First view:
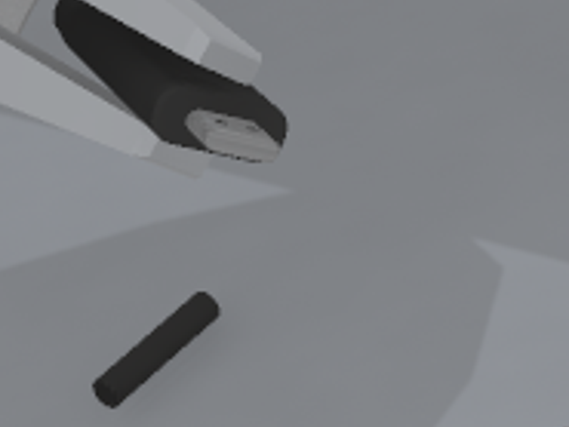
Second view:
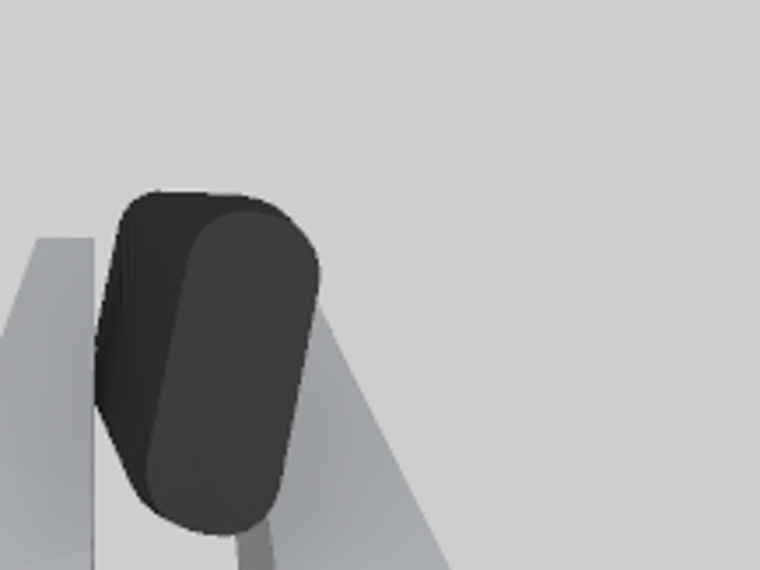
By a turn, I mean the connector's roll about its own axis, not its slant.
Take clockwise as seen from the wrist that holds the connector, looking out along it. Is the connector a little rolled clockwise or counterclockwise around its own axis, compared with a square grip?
clockwise

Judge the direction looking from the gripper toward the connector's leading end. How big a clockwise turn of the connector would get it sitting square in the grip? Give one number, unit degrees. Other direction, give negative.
-12
